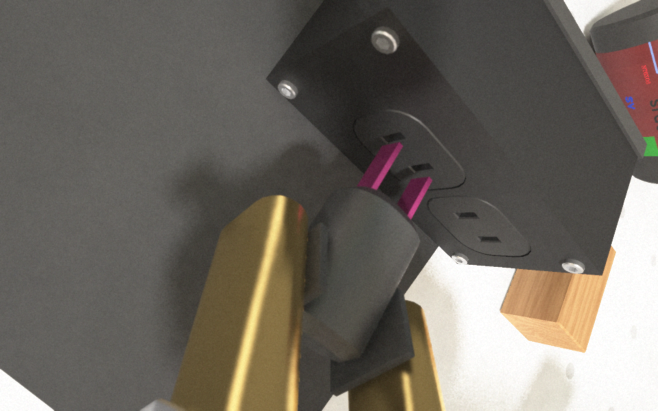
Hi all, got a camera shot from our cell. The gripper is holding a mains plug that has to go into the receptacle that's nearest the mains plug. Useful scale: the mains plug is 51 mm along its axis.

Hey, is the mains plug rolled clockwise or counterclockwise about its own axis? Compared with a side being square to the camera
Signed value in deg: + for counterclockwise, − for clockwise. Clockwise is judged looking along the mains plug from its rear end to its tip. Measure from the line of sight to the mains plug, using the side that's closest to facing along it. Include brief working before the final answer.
Across its tip, its midline runs from (391, 142) to (423, 180)
Square to the camera, that would run from (383, 148) to (432, 176)
So it's rolled about 33° clockwise
Answer: -33

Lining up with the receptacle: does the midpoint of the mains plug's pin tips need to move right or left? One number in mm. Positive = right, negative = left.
-1.1

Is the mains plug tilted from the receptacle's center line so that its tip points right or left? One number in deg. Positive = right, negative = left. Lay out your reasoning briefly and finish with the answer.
Tip at (407, 162)
50 mm back along its center line: (305, 336)
If it were straight, that would be at (312, 341)
The difference has a component of 8.4 px left
At about 4.73 px/mm, that's 8.4 / 4.73 = 1.8 mm
Its rear end leans asin(1.8 / 50) = 2° that way, so its tip points right
Answer: 2

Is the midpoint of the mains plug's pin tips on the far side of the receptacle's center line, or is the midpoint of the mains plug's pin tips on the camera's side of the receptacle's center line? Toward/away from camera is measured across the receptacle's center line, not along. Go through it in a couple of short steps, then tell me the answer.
Tip at (407, 162), receptacle at (407, 153)
Gap along the axis ≈ 6.5 mm
Pushed straight in, it lands at (418, 142)
Its miss has a component of 14.5 px towards the camera
Scale that way ≈ 2.05 px/mm
Offset = 14.5 / 2.05 = 7.1 mm
Answer: camera's side

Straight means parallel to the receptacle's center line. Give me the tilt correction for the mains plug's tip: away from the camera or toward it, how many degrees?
Toward the camera, 2°

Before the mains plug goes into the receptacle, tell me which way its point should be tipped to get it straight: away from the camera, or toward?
Toward

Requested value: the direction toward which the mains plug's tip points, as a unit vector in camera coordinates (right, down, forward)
[0.50, -0.77, 0.39]
